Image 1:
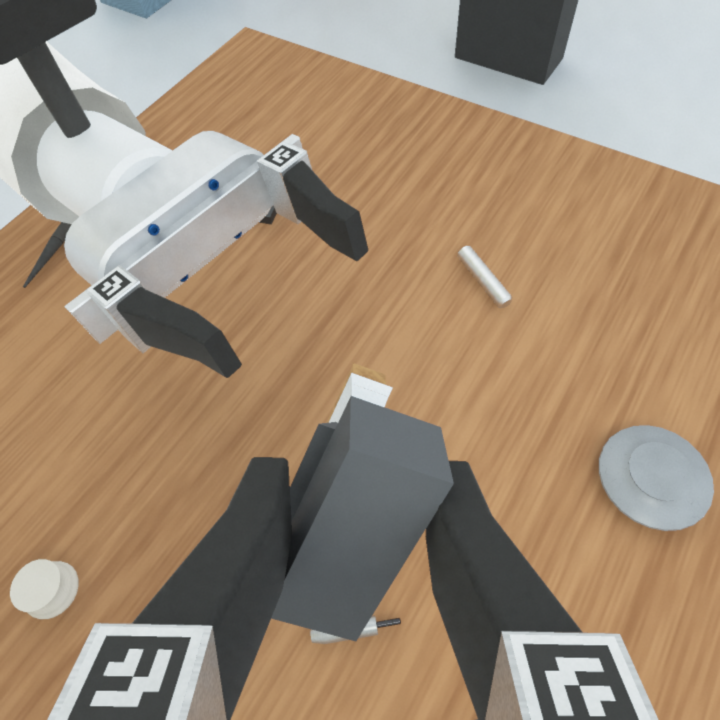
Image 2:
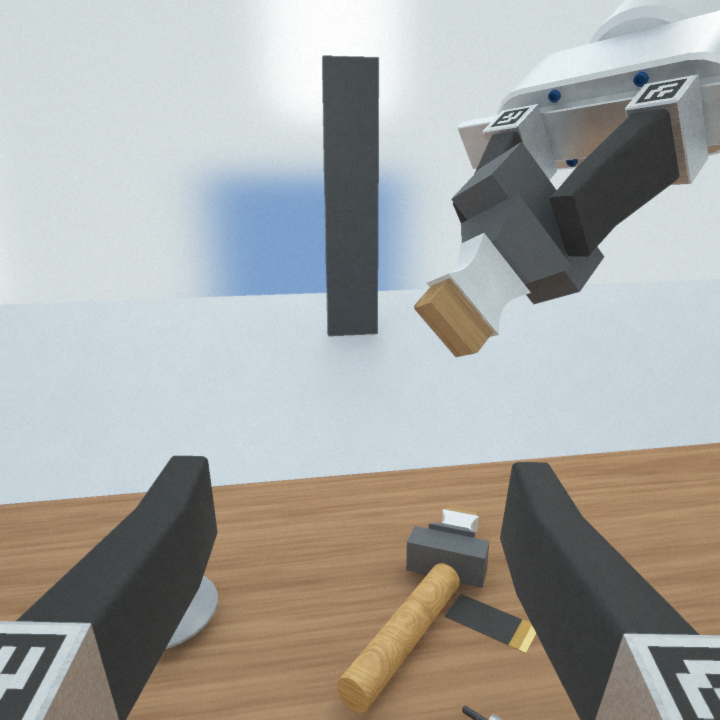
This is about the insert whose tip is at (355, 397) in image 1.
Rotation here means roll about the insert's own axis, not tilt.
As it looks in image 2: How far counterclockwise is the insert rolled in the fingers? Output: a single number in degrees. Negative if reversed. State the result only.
21.5
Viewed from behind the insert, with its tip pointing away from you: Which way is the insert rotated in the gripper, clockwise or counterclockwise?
clockwise
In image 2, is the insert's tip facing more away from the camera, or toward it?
toward
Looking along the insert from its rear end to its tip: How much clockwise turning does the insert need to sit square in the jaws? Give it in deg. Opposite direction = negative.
-21.5
